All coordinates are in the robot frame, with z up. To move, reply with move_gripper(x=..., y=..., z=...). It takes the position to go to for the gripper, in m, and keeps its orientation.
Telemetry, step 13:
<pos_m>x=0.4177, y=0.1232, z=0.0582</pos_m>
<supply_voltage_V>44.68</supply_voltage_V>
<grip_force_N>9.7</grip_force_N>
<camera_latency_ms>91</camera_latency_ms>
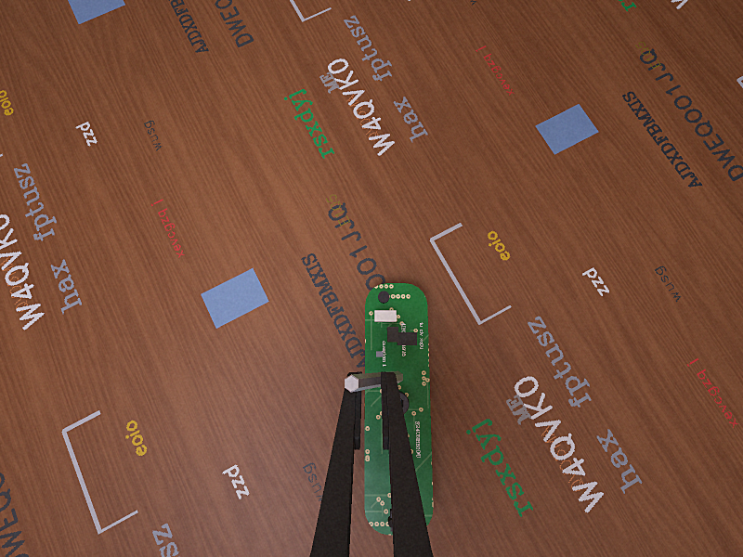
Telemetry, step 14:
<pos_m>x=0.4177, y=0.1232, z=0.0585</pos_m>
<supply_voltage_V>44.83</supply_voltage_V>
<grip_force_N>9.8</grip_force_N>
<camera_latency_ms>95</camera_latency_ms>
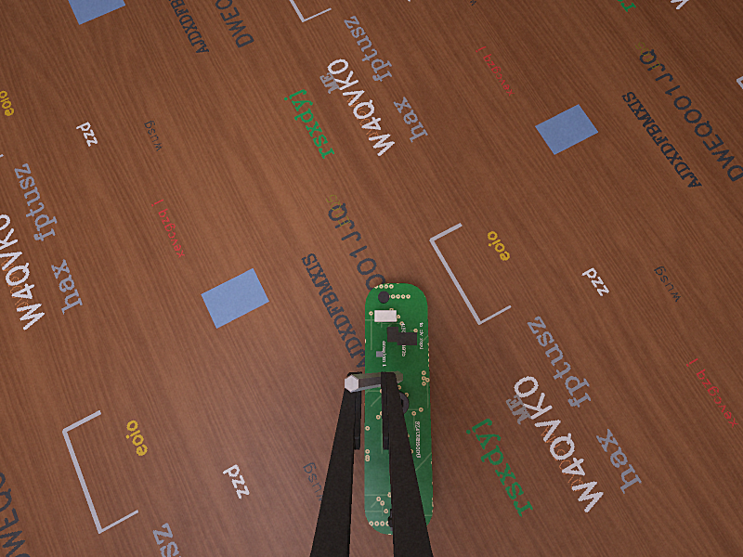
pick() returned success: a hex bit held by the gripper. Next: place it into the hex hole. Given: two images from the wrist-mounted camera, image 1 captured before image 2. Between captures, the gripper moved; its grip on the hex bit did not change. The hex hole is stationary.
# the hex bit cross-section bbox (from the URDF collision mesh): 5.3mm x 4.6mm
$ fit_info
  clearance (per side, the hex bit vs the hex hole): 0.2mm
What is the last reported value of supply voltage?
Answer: 44.83 V
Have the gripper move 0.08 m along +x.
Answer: move_gripper(x=0.4977, y=0.1232, z=0.0585)
